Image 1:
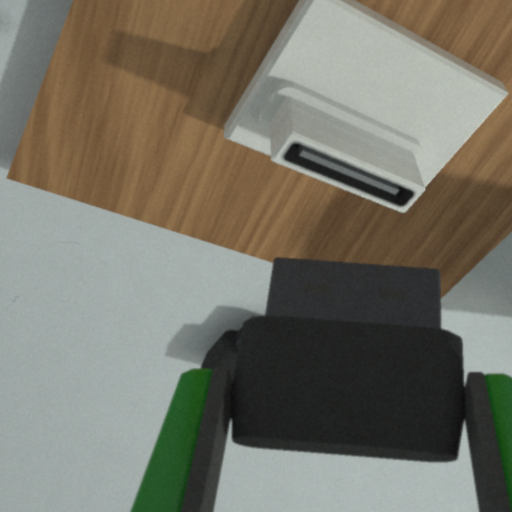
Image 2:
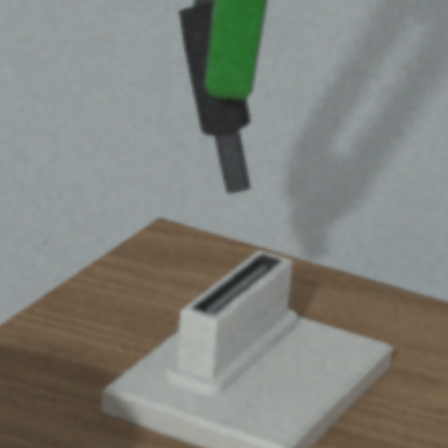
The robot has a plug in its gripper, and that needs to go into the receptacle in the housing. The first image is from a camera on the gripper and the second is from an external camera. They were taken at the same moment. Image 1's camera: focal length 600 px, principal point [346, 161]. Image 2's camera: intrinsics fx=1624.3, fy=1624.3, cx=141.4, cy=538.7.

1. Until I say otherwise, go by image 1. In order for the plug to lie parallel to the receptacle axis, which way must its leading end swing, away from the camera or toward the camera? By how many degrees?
14° away

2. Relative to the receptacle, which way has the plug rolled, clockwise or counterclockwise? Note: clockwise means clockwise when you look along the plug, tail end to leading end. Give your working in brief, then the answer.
Across its leading end, its midline runs from [274, 261] to [439, 273]
Matched to the receptacle, that would run from [283, 242] to [421, 290]
So it's rolled about 32° counterclockwise
Answer: counterclockwise

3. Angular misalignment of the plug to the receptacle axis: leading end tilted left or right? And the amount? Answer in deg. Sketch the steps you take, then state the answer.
Leading end at [356, 267]
20 mm back along its center line: [348, 392]
If it were straight, that would be at [374, 377]
The difference has a component of 30.0 px left
At about 6.99 px/mm, that's 30.0 / 6.99 = 4.3 mm
Its tail end leans asin(4.3 / 20) = 12° that way, so its leading end points right
Answer: 12° right

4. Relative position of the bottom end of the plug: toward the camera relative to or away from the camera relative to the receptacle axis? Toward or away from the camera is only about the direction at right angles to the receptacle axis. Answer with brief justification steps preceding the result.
Image 1: leading end at [356, 267], receptacle at [351, 176]
Image 2: leading end at [234, 174], receptacle at [238, 283]
Let g be the gap along the axis, d the offset away from image 1's camera, and s the offset to the right in image 1
s ≈ -2.0 mm
In image 1 it looks 15.1 mm out along the axis: 0.66 g + 0.75 d + 0.01 s = 15.1
In image 2 it looks 19.0 mm out along the axis: 0.9 g - 0.11 d - 0.43 s = 19.0
Solving: g = 20.4 mm, d = 2.2 mm
Answer: away
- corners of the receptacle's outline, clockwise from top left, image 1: [293, 140], [416, 192], [402, 207], [281, 158]
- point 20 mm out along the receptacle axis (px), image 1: [366, 255]
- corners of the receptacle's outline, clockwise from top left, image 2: [191, 309], [261, 254], [283, 260], [213, 316]
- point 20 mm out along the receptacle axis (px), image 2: [248, 181]
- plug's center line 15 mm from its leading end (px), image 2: [217, 90]
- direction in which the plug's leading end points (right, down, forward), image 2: [0.22, 0.88, 0.42]
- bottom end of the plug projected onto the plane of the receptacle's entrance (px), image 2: [225, 279]
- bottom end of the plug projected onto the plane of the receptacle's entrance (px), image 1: [342, 185]

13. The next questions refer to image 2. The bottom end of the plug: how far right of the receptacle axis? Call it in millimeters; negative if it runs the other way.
-2.5

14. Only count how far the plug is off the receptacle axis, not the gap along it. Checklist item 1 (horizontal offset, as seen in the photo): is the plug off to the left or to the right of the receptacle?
Left
